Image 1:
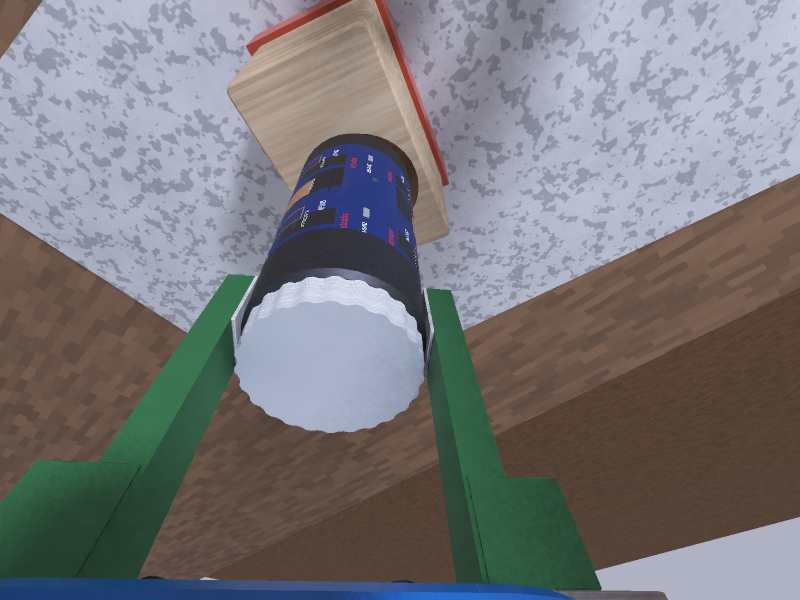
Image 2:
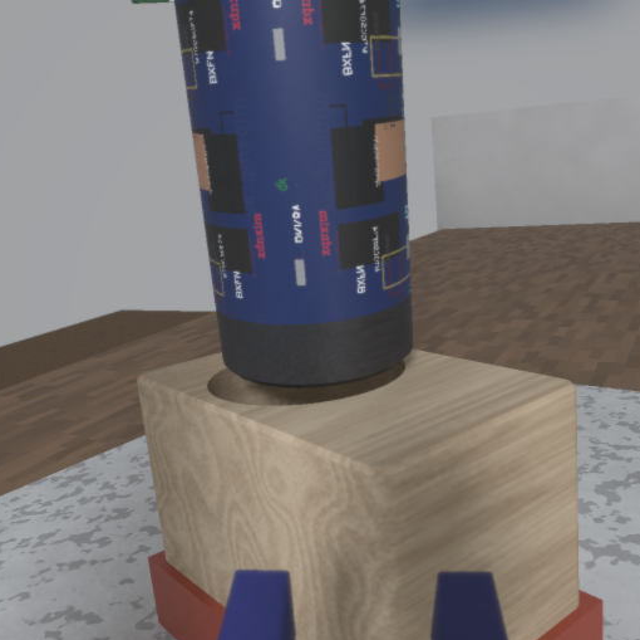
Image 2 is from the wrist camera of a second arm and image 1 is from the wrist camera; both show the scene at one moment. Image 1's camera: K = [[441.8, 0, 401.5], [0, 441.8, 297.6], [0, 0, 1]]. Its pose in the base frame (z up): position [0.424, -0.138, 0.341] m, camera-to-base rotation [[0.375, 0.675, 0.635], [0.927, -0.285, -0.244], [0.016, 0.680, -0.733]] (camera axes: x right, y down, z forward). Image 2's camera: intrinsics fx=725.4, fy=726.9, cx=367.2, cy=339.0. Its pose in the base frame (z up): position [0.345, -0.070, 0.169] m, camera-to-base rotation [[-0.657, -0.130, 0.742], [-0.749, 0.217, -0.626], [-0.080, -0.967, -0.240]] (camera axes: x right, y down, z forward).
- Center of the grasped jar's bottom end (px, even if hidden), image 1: [356, 187]
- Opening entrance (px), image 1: [363, 188]
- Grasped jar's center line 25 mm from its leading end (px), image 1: [353, 205]
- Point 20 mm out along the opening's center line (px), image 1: [361, 205]
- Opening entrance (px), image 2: [307, 372]
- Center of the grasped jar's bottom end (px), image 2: [319, 352]
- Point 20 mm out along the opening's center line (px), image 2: [301, 314]
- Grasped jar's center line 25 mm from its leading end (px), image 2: [312, 279]
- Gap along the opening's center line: 7.5 mm
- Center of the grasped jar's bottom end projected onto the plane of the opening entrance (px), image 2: [321, 374]
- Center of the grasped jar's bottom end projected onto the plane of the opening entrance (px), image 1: [356, 180]
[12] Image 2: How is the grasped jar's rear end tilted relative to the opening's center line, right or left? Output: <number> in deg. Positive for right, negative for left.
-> 1
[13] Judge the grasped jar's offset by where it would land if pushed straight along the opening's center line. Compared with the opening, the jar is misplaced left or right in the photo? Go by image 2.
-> Right
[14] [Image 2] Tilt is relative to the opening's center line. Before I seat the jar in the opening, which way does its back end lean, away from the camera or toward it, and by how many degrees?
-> Toward the camera, by 6 degrees.
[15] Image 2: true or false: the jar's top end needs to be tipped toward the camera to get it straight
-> false
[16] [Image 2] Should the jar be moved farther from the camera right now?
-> Yes
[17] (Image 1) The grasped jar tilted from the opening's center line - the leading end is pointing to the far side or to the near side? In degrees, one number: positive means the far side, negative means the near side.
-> 6
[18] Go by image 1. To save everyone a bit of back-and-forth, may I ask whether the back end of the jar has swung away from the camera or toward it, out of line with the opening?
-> Toward
